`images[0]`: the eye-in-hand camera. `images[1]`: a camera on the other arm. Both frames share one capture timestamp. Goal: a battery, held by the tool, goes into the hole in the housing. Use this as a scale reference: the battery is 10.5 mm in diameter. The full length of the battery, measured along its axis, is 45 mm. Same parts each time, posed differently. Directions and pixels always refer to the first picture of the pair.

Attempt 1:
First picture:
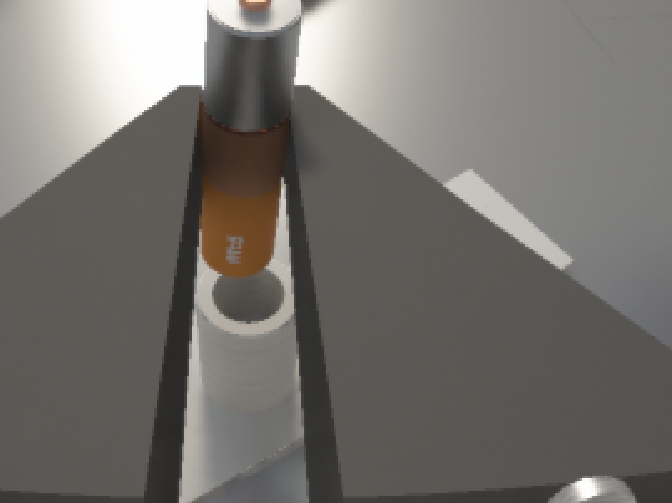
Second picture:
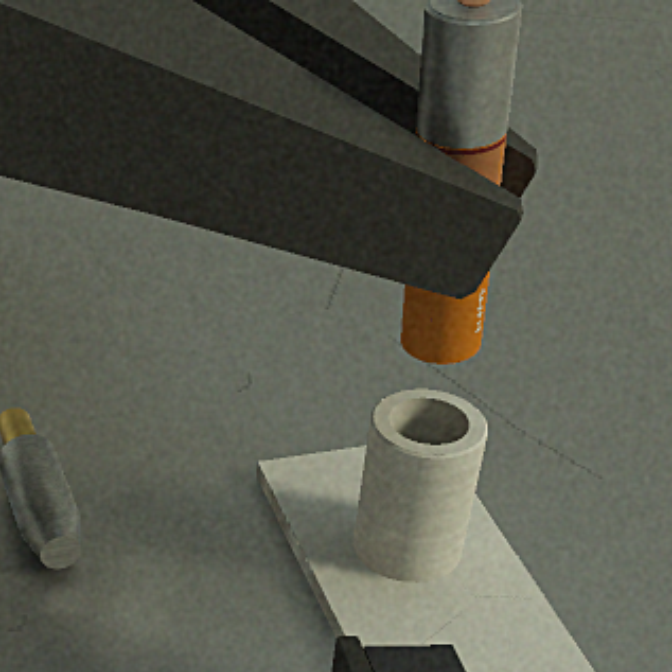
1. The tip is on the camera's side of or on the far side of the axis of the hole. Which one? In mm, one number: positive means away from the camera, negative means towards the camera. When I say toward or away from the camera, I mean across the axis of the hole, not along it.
-0.5
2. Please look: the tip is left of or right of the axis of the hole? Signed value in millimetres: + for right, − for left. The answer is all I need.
-1.7
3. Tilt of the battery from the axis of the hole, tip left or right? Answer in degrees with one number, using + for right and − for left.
-3
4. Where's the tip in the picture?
[236, 249]
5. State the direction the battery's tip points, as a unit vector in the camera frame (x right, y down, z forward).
[-0.05, 0.71, 0.70]
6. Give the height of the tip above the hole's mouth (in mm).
11.2

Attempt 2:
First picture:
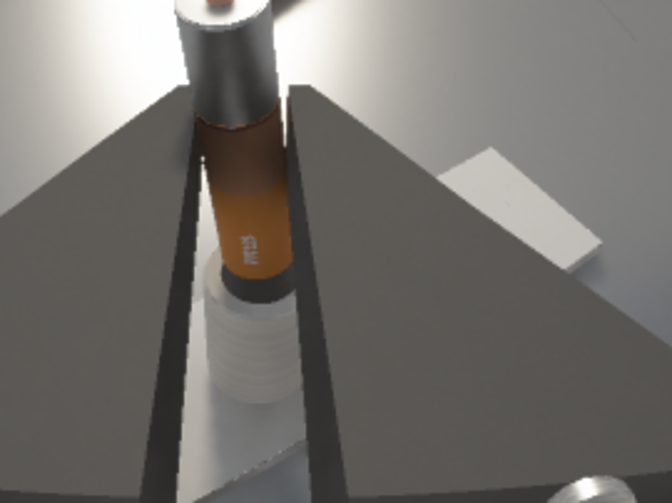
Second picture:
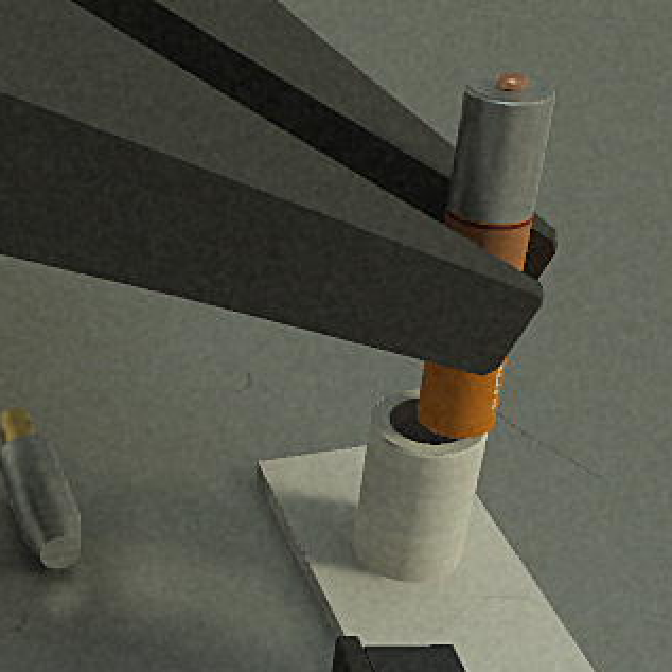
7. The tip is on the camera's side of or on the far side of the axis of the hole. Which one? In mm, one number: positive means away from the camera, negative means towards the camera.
3.4
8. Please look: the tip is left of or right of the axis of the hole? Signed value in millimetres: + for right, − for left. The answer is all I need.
-0.3
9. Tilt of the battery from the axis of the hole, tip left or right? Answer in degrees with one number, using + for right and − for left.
6
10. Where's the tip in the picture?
[258, 251]
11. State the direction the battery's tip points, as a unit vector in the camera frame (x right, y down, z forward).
[0.10, 0.73, 0.68]
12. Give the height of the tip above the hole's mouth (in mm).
0.7
